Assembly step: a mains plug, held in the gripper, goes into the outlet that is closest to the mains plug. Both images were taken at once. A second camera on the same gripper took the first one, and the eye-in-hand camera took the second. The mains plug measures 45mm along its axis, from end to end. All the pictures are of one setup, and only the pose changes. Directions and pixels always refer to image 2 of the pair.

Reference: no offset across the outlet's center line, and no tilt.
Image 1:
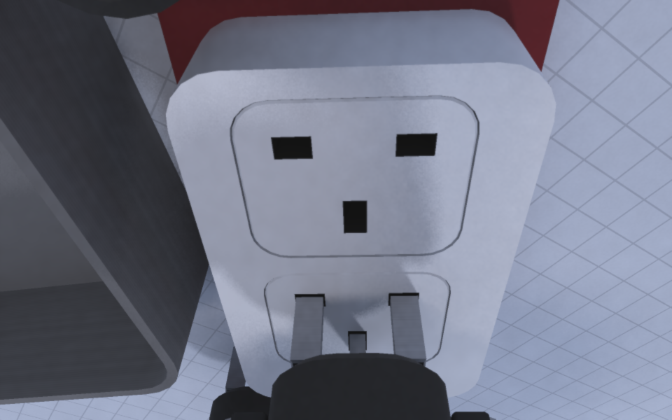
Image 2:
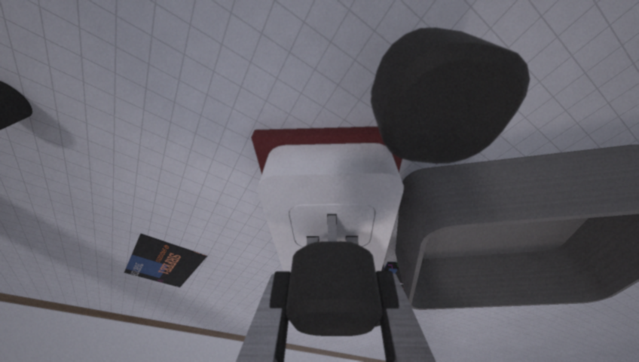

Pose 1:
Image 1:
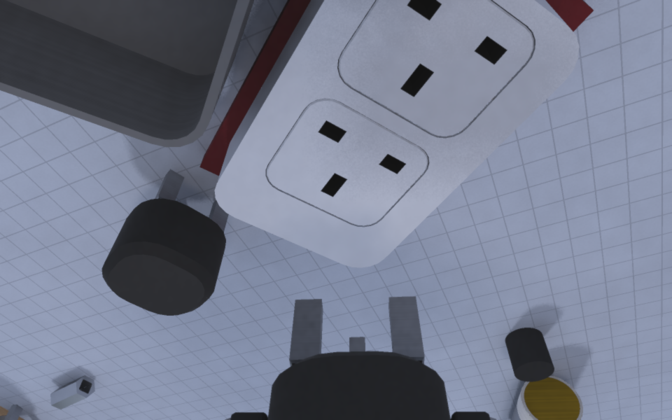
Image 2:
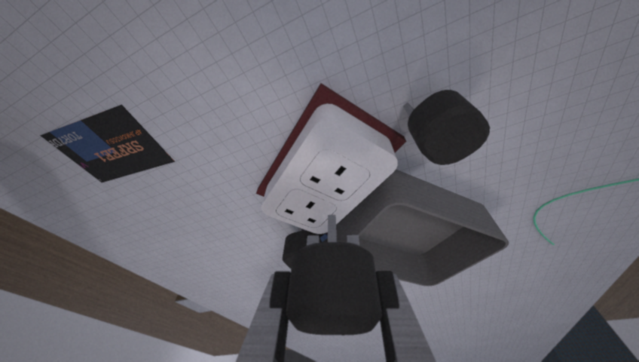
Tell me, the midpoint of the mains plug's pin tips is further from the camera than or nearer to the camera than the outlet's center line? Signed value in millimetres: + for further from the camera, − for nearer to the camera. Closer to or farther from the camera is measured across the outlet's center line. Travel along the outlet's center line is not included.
-10.5
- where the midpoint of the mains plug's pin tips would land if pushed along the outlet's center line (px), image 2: [331, 166]
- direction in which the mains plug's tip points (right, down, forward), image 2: [0.02, -0.69, 0.72]

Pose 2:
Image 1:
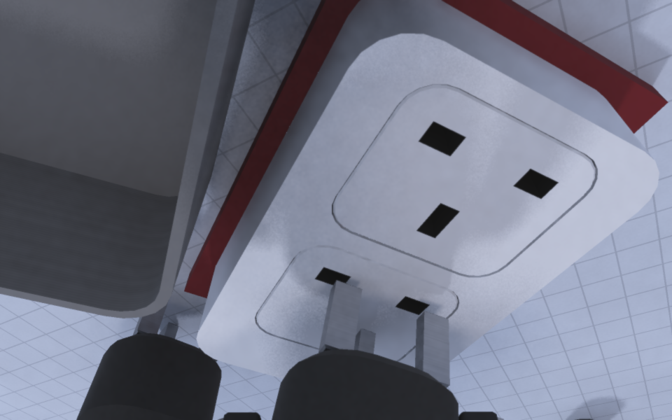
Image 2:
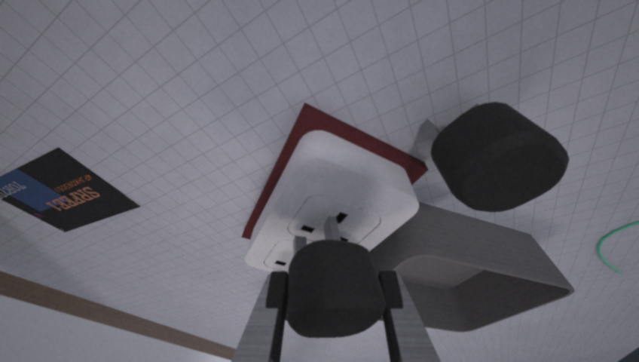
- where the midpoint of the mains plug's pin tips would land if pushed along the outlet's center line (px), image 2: [324, 225]
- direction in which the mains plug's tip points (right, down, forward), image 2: [-0.12, -0.63, 0.77]
